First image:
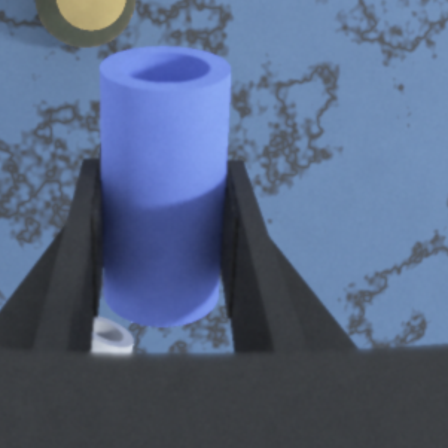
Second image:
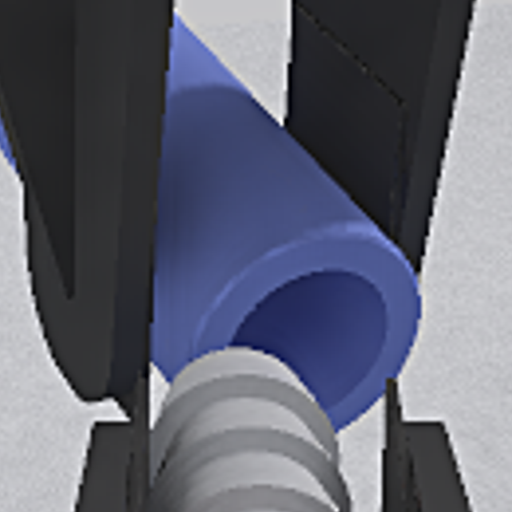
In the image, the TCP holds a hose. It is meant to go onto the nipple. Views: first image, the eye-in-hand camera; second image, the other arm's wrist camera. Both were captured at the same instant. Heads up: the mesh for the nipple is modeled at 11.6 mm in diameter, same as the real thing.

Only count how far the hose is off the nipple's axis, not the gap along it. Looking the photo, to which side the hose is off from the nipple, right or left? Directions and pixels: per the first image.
Right
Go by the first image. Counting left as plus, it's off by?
-5 mm
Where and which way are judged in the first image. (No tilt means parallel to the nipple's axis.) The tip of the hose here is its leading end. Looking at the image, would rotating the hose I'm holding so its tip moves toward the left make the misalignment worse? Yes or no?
No
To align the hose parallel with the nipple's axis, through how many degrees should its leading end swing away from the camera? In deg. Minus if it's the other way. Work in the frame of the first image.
-17
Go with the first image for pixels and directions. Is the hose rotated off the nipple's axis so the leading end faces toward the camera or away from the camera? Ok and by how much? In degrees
away, 17°
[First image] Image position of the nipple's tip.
(106, 331)
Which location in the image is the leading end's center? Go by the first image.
(161, 293)
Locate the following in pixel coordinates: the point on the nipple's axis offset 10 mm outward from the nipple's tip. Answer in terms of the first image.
(131, 276)
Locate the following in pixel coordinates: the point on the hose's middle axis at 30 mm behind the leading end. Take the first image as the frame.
(164, 112)
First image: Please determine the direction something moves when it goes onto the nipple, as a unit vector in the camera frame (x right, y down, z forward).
[-0.38, 0.92, 0.11]
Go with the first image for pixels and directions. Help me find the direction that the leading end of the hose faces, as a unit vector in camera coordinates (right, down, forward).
[-0.01, 0.94, 0.34]
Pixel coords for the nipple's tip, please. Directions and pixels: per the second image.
(235, 415)
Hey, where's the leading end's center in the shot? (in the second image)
(307, 348)
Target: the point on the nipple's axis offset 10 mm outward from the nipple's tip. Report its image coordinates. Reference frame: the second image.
(226, 349)
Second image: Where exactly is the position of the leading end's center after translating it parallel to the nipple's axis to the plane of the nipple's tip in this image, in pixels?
(320, 409)
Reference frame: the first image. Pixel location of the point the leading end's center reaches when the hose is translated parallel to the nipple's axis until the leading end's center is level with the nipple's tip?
(137, 343)
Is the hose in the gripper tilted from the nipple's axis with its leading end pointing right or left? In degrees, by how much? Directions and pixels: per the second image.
right, 20°
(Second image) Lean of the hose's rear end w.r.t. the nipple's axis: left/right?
left
